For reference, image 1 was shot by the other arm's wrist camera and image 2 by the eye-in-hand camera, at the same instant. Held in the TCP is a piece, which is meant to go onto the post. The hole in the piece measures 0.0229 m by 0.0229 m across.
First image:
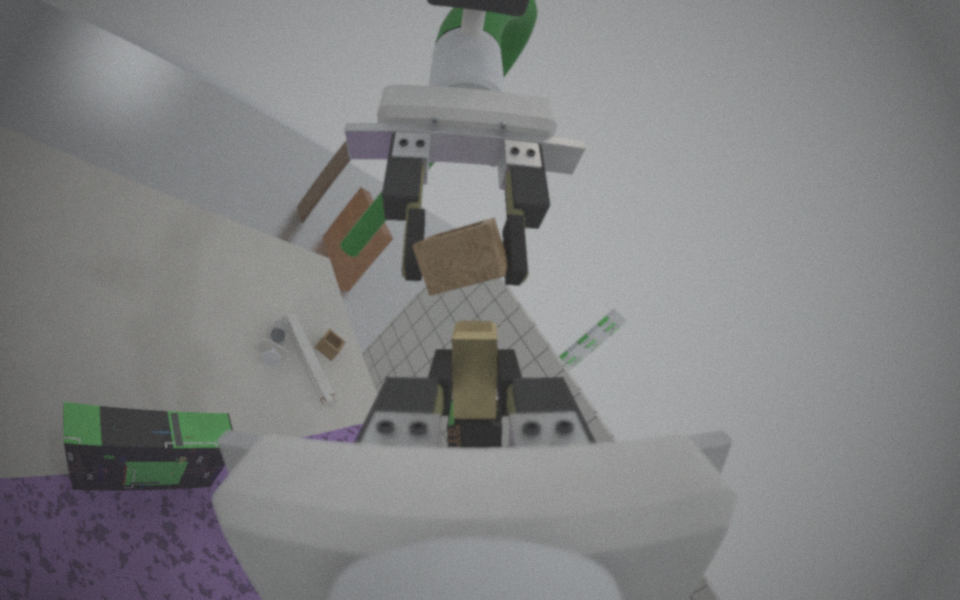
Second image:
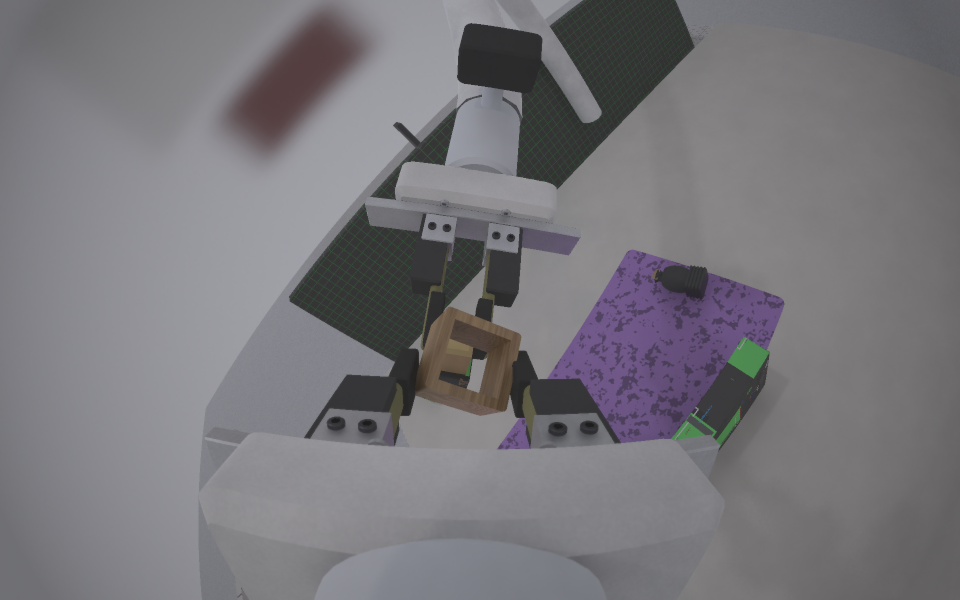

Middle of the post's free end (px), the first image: [475, 326]
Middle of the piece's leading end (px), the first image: [471, 277]
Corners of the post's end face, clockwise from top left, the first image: [459, 320], [491, 320], [492, 331], [457, 331]
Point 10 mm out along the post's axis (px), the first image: [475, 300]
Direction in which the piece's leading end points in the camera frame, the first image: [0.28, 0.93, 0.25]
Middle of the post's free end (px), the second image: [456, 336]
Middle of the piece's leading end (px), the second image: [457, 369]
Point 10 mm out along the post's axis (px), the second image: [458, 328]
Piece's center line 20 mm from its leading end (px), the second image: [476, 359]
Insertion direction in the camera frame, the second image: [-0.11, 0.41, 0.90]
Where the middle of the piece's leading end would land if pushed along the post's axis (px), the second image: [455, 377]
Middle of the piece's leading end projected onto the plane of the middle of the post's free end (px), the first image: [471, 310]
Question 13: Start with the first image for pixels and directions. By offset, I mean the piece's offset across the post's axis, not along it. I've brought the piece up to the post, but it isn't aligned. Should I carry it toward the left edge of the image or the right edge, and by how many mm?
The right edge, 1.6 mm
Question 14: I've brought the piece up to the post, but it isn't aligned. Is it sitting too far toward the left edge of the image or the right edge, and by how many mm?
The left edge, 1.6 mm
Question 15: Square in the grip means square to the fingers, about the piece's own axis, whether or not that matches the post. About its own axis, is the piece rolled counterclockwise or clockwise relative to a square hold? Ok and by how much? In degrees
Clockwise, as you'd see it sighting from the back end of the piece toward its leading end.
Clockwise, 14°
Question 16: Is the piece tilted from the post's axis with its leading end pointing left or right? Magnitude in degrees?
Right, 16°
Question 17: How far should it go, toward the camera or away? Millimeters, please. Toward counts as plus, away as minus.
+19.3 mm
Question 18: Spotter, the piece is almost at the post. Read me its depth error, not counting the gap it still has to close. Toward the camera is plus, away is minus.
-19.3 mm
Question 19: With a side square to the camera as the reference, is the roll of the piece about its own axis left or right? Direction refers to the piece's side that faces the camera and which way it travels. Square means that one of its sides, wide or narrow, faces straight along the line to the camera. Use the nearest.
Left
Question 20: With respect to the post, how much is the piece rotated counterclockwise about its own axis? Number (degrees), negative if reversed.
-6
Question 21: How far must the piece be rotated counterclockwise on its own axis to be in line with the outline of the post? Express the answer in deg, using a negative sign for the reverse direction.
6
